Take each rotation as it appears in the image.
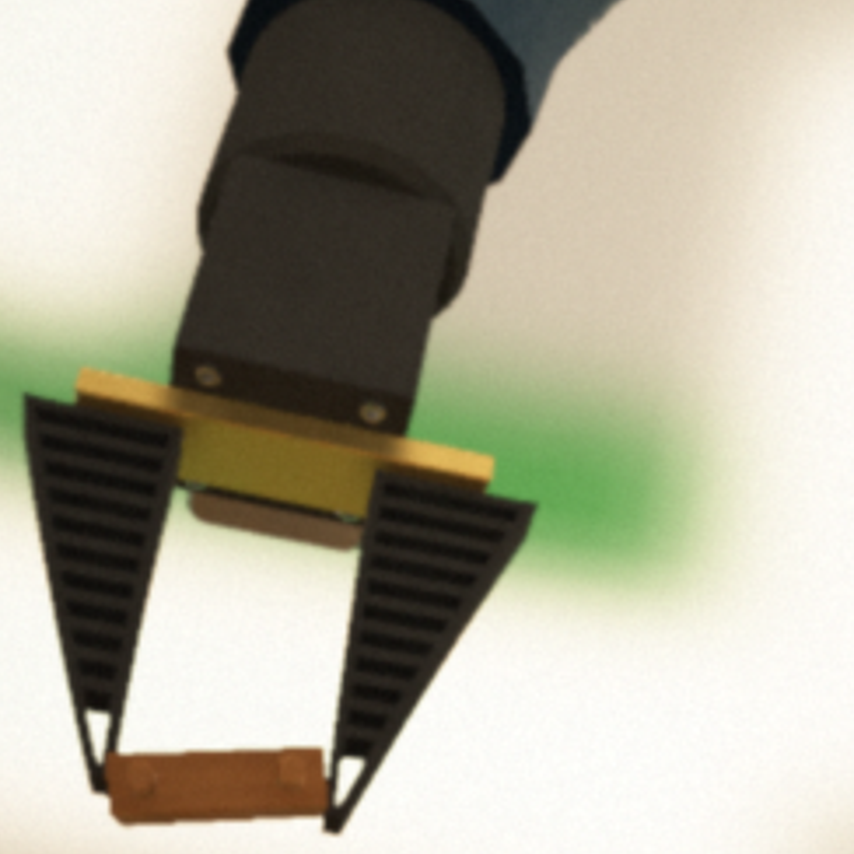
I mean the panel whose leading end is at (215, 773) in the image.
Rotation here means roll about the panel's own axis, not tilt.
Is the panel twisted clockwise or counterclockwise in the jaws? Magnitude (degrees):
Counterclockwise, 11.3 degrees
